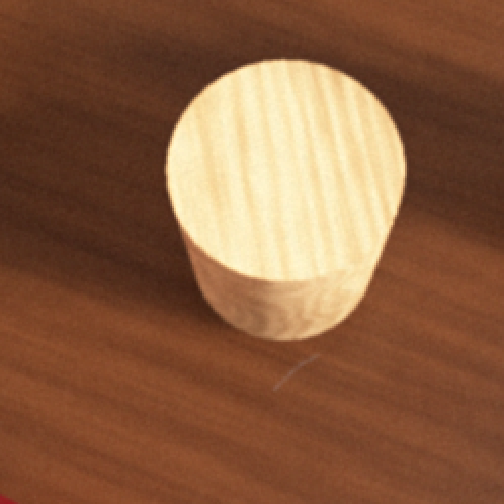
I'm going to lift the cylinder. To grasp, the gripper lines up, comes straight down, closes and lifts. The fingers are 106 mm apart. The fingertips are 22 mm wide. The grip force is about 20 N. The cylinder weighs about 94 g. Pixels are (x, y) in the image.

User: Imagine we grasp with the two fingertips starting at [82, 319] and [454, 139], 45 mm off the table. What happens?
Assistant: It's held firmly, and lifts cleanly.
